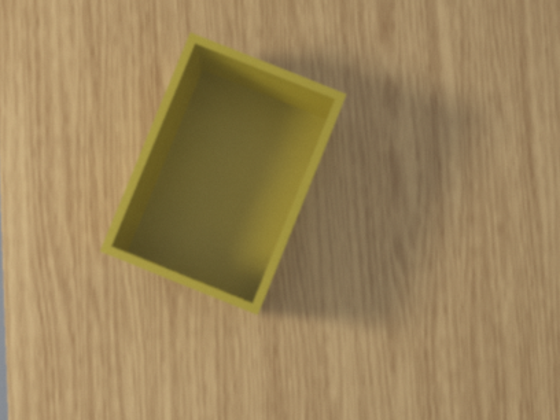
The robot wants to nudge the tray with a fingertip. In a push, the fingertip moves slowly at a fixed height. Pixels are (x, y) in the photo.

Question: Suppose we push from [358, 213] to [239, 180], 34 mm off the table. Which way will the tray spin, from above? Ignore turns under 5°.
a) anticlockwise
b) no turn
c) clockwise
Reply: b
